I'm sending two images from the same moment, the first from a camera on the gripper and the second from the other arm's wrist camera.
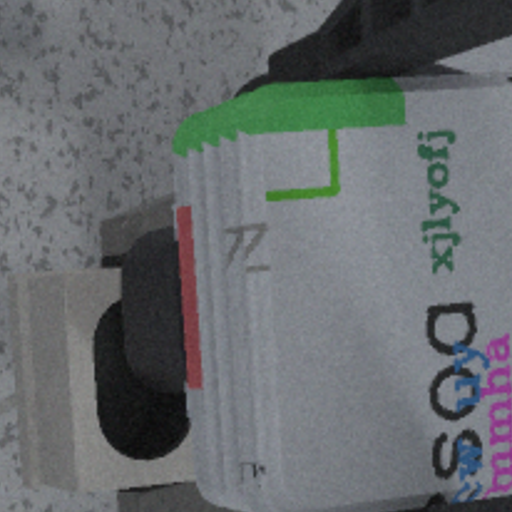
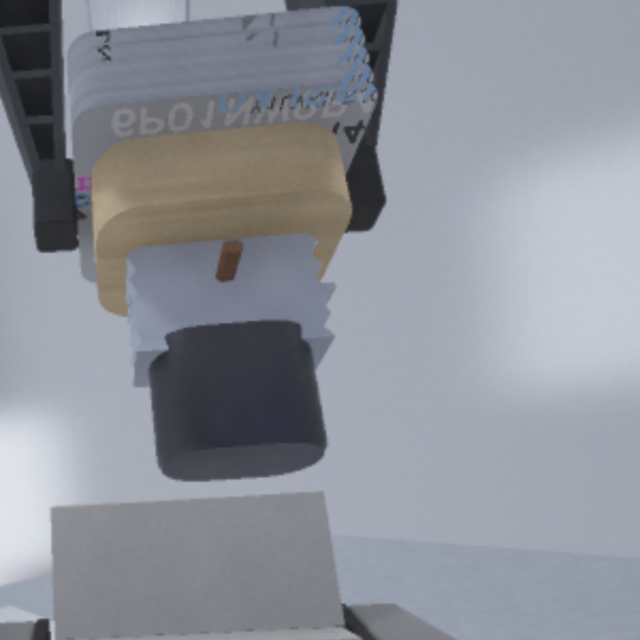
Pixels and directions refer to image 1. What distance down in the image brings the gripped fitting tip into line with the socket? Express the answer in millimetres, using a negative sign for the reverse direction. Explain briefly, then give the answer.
Tip at (165,311), socket at (144,377)
Gap along the axis ≈ 10.0 mm
Pushed straight in, it lands at (141,313)
Its miss has a component of 63.9 px up in the image
Scale that way ≈ 5.43 px/mm
Offset = 63.9 / 5.43 = 11.8 mm
Answer: 11.8

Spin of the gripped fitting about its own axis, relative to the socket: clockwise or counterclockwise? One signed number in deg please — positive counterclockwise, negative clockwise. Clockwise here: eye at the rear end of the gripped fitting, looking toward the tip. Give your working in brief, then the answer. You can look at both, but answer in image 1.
Across its tip, its midline runs from (160,233) to (170,387)
Matched to the socket, that would run from (161,233) to (169,387)
So it's rolled about 1° counterclockwise
Answer: 1

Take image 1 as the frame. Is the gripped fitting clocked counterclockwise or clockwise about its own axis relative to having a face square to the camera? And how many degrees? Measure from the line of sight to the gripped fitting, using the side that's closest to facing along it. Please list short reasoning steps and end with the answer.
Across its tip, its midline runs from (160,233) to (170,387)
Square to the camera, that would run from (162,233) to (168,387)
So it's rolled about 2° counterclockwise
Answer: counterclockwise, 2°

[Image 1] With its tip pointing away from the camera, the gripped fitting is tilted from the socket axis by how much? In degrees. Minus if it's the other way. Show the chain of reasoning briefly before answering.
If it were straight, the gripped fitting would be seen about 25° from end-on
It's seen about 26° from end-on
Its rear end leans 26 - 25 = 1° away from the camera, so its tip points toward the camera
Answer: -1
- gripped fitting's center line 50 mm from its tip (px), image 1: (330,300)
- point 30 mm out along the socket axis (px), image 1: (222,379)
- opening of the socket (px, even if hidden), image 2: (177,524)
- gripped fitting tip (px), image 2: (241,463)
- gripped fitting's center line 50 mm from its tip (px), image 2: (209,219)
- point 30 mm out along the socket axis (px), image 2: (163,365)
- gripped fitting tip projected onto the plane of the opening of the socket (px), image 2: (248,519)

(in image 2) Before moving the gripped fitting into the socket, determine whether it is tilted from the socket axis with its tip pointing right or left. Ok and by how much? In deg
right, 1°
